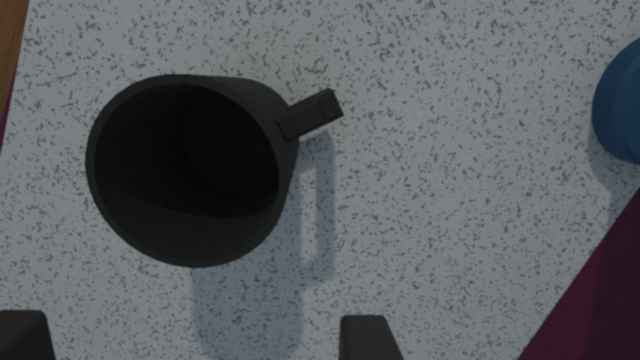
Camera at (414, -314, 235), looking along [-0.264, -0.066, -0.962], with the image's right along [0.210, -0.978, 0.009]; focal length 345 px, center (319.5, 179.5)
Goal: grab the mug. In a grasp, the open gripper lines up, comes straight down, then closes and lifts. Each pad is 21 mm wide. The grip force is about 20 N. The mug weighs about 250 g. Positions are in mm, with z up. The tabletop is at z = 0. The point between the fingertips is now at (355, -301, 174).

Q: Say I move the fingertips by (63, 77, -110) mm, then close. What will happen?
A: The fingers miss it, and close on air.

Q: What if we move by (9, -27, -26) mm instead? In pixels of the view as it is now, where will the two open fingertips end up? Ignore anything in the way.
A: (219, 271) and (431, 275)

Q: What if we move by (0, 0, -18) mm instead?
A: (104, 301) and (334, 305)

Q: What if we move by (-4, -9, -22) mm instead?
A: (144, 309) and (360, 313)

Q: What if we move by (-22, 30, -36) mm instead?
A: (40, 309) and (227, 312)
